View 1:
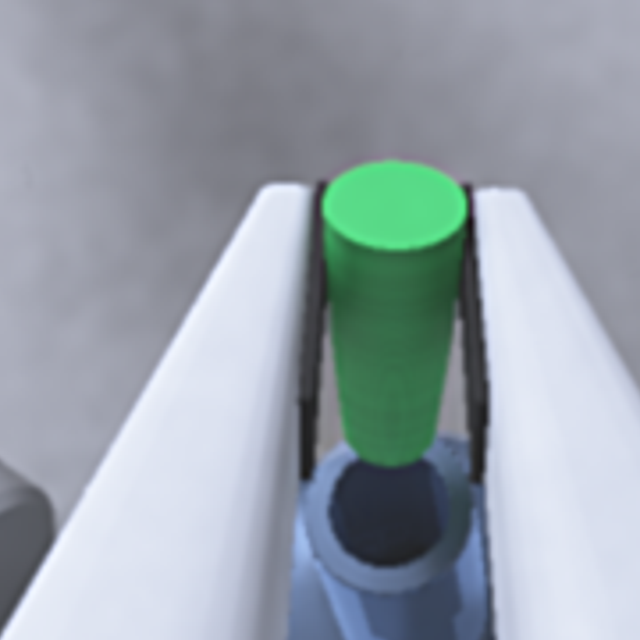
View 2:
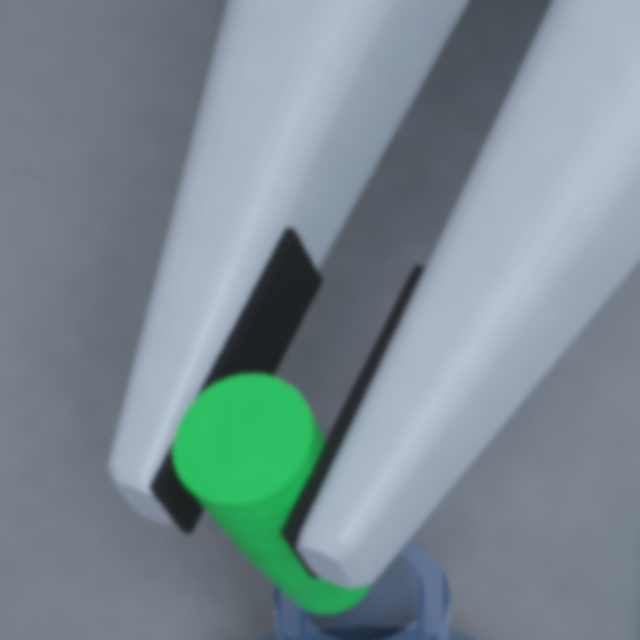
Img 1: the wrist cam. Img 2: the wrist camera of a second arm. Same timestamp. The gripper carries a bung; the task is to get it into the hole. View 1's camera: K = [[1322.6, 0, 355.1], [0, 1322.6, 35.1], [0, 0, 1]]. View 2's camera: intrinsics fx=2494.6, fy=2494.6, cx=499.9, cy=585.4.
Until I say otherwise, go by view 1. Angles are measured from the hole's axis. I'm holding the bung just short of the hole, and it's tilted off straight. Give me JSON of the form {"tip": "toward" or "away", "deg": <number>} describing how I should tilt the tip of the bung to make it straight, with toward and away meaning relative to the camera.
{"tip": "away", "deg": 17}

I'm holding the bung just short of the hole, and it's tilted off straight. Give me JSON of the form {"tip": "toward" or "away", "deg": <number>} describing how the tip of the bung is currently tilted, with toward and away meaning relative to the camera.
{"tip": "toward", "deg": 17}

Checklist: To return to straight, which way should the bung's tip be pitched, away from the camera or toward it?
The tip should be pitched 17° away from the camera.

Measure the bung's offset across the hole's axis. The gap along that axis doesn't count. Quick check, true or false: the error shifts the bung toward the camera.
False

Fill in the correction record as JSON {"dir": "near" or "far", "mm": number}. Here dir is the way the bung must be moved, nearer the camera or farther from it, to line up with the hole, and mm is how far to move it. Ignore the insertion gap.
{"dir": "near", "mm": 5}

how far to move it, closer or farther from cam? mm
closer, 5 mm

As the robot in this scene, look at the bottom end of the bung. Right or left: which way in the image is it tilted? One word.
left

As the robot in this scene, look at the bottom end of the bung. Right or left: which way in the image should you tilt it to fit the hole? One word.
right

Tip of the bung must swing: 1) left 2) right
2

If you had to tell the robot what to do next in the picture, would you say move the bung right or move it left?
I'd say move it left.

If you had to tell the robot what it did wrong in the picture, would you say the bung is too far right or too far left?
I'd say it's too far right.

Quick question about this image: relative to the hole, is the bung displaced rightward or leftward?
It's displaced rightward.
